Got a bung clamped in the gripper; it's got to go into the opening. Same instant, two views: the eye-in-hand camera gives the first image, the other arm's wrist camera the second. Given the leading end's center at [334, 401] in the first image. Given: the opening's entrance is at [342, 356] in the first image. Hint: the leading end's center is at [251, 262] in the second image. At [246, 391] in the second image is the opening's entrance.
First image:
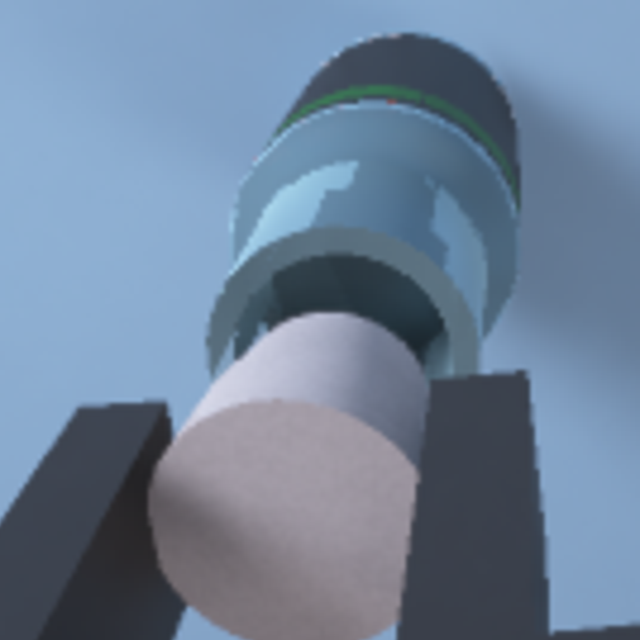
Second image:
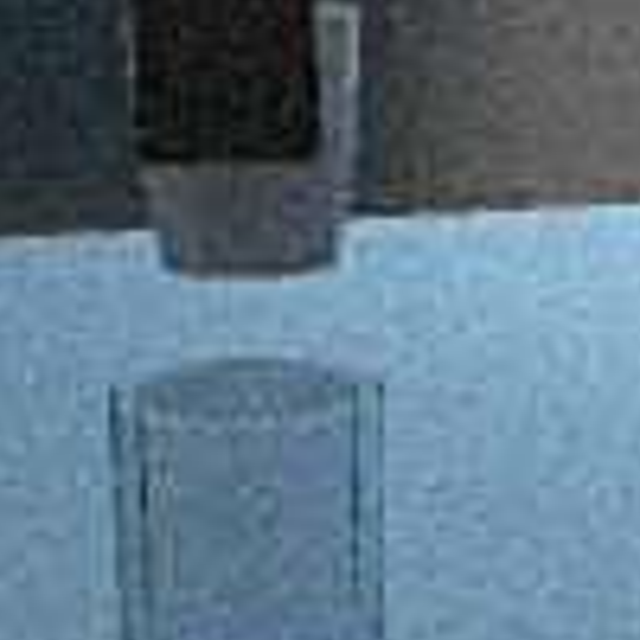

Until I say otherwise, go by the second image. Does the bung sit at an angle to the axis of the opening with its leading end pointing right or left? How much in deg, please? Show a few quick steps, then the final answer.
Leading end at [251, 262]
10 mm back along its center line: [247, 174]
If it were straight, that would be at [248, 175]
The difference has a component of 0.5 px left
At about 8.94 px/mm, that's 0.5 / 8.94 = 0.1 mm
Its back end leans asin(0.1 / 10) = 1° that way, so its leading end points right
So: 1° right
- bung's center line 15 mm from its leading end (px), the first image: [312, 465]
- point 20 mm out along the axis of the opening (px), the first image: [320, 429]
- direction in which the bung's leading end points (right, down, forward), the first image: [0.08, -0.22, 0.97]
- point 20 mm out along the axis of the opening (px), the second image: [240, 220]
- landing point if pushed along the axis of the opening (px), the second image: [255, 393]
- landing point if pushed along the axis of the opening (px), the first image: [349, 347]

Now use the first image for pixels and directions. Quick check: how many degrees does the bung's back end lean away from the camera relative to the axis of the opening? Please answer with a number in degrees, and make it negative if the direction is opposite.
1
